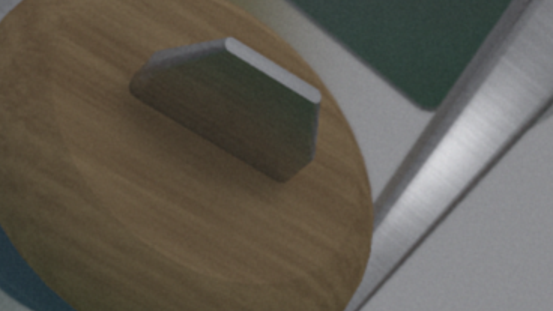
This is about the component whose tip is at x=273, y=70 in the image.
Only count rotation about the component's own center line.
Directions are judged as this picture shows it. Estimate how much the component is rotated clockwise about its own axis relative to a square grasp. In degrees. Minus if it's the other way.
-18
